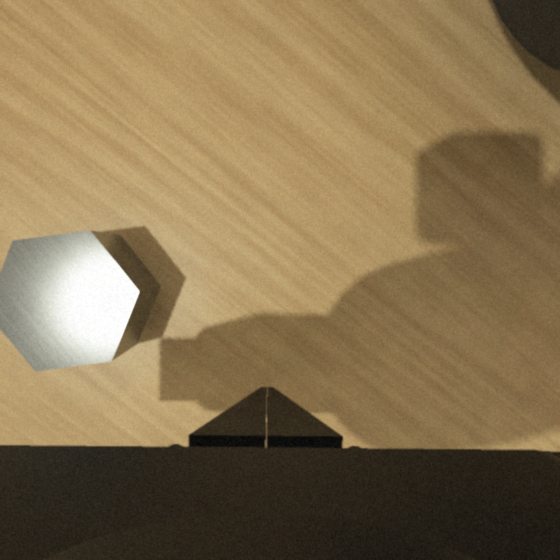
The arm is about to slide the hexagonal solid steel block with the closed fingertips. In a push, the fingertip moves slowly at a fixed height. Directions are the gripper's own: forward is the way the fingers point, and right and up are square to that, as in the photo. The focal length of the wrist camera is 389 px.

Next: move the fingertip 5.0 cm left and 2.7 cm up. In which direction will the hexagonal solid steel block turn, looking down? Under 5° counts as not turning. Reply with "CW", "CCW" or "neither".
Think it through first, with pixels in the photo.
The push goes from (267, 393) to (125, 316).
In the photo, it goes mostly left.
The center of mass is at (81, 297). Projected to the push's height, it's at (89, 295).
The push's line passes through the center of mass.
Pushing left, through the center of mass, slides it with almost no turn.
Answer: neither

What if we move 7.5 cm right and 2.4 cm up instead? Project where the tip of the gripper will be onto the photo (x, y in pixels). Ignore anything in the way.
(476, 330)
